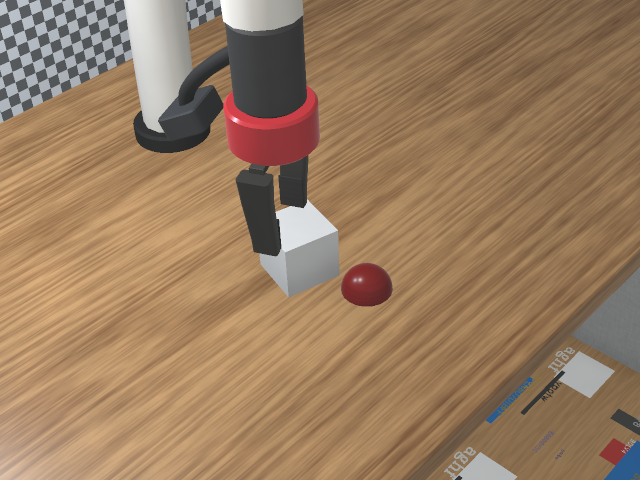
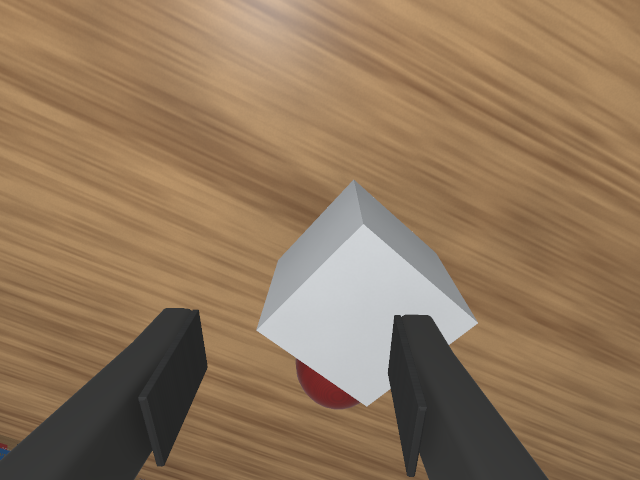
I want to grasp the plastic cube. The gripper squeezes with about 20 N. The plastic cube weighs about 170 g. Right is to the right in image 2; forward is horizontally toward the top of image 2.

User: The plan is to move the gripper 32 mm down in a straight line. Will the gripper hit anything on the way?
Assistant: Yes
